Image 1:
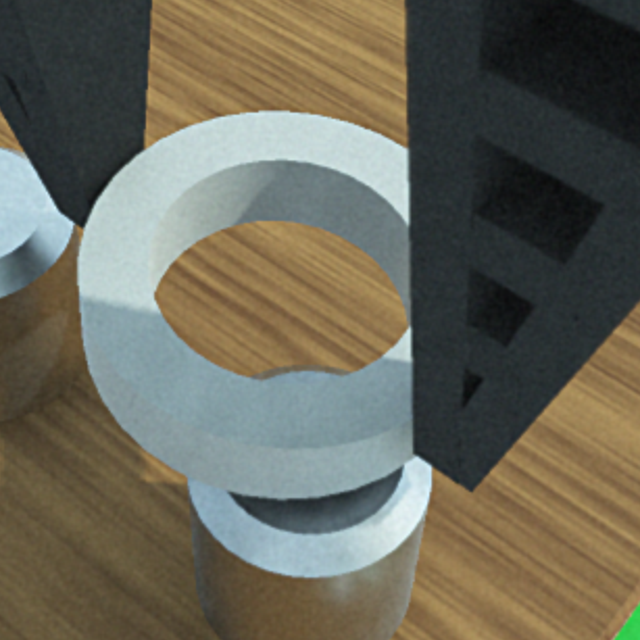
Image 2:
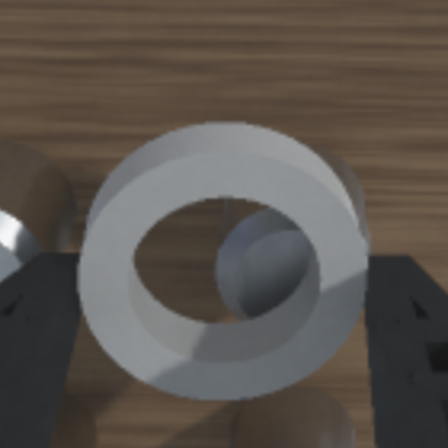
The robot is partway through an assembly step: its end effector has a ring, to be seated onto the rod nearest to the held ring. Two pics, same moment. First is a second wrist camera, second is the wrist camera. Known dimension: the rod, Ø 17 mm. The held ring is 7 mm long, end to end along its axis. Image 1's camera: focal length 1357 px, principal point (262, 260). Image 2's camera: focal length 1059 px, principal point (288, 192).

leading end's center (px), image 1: (279, 323)
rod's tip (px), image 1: (309, 449)
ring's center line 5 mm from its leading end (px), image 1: (284, 282)
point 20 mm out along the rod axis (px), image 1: (319, 261)
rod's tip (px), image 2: (294, 283)
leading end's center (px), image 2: (222, 247)
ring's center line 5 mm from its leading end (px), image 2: (224, 272)
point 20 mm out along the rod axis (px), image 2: (295, 400)
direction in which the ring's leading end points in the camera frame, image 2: [-0.08, -0.44, 0.89]
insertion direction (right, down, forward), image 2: [0.00, -0.44, 0.90]
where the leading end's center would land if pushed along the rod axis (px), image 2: (224, 236)
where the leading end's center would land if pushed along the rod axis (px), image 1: (278, 342)
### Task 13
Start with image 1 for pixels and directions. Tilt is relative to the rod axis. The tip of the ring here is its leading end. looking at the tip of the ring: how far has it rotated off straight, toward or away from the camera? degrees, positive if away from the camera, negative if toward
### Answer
+3°
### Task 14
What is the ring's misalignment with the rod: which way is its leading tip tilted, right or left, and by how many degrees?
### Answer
Left, 4 degrees
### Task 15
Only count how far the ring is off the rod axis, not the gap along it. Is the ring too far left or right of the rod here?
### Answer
left
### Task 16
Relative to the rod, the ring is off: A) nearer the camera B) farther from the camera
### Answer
B
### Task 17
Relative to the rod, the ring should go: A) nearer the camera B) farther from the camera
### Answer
A
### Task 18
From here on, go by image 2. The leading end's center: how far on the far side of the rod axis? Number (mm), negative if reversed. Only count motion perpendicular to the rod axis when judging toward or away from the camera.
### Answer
-5
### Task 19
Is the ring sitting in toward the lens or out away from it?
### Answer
in
